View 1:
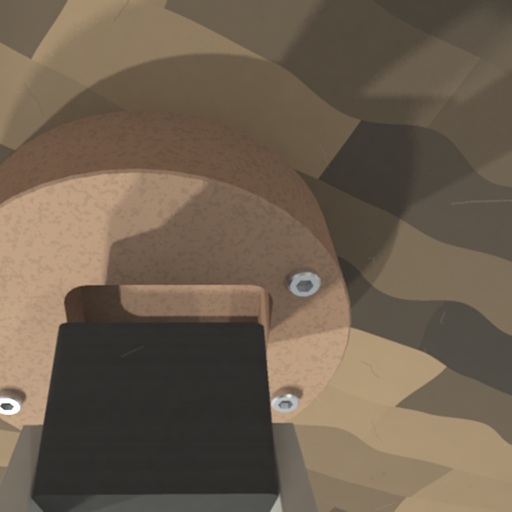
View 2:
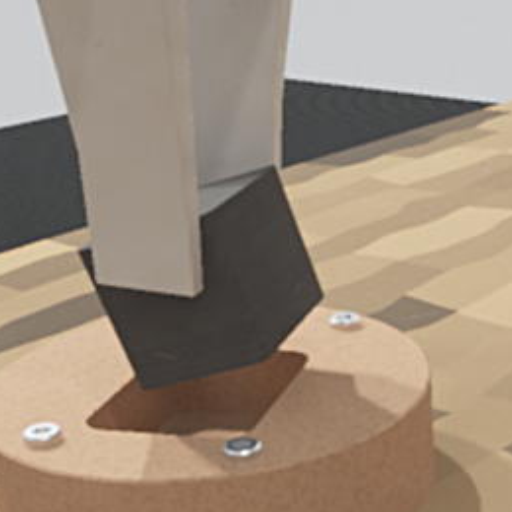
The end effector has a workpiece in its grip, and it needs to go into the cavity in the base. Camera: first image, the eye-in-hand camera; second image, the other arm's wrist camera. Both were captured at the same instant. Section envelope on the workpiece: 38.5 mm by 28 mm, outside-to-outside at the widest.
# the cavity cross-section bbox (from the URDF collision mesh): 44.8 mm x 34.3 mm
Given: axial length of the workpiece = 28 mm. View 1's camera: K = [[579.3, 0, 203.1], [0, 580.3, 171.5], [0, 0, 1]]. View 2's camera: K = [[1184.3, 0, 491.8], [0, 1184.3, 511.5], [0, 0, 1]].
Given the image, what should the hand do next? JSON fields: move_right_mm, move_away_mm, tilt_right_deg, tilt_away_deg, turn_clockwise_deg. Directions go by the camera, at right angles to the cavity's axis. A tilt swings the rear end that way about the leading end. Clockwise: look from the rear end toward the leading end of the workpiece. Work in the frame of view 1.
{"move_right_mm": 1.2, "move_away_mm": 8.3, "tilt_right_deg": 0, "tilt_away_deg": -17, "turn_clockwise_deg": 0}
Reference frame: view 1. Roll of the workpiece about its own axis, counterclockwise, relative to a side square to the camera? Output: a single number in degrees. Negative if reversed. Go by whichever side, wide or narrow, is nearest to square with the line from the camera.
2
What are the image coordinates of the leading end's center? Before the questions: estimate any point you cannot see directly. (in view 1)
(163, 353)
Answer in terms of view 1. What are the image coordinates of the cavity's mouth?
(169, 340)
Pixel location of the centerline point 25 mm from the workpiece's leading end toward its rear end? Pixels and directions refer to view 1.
(158, 491)
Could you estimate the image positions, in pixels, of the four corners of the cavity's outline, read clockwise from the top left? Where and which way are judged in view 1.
(61, 285), (275, 285), (262, 388), (77, 389)
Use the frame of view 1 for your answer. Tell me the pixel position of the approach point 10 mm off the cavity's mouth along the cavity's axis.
(168, 378)
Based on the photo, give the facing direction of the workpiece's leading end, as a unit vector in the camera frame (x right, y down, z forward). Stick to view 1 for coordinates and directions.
[-0.01, -0.76, 0.65]
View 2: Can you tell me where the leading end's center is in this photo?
(237, 340)
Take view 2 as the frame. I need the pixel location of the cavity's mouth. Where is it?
(203, 387)
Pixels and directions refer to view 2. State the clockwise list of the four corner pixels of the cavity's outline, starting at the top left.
(75, 428), (169, 343), (316, 351), (244, 440)
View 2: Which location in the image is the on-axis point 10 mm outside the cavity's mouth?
(197, 342)
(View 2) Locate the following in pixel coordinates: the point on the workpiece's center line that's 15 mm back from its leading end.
(208, 270)
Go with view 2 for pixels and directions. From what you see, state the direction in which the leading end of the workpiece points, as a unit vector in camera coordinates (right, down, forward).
[0.29, 0.86, 0.42]
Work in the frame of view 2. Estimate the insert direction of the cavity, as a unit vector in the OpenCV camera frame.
[0.01, 0.87, 0.49]
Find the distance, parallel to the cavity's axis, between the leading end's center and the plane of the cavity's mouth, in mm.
10.4 mm
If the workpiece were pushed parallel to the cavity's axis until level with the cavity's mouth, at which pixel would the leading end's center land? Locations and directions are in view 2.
(243, 388)
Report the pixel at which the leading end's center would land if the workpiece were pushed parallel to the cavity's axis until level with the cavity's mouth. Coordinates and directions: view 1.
(165, 314)
